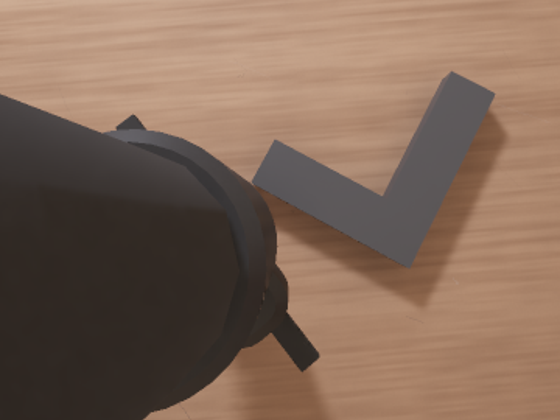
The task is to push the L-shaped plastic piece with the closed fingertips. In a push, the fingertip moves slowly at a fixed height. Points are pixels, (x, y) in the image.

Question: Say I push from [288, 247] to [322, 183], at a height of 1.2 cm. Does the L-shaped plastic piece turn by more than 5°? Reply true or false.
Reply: true
